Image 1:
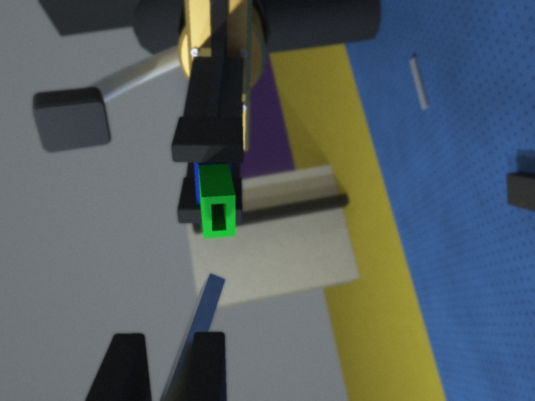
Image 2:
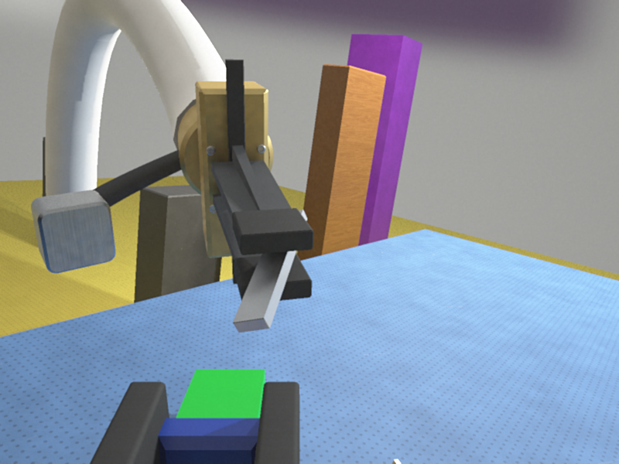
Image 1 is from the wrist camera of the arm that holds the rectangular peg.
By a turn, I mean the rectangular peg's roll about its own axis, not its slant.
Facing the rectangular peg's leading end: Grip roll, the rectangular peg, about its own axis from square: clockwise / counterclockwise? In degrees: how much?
counterclockwise, 20 deg
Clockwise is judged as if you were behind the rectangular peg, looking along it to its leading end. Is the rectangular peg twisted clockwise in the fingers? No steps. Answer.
yes
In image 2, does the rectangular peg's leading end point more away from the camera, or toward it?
toward
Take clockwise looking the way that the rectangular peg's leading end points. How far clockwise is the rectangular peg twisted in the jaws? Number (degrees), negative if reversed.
20
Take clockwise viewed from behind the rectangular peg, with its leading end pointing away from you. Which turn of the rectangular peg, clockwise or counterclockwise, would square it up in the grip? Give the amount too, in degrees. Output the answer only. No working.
counterclockwise, 20 deg
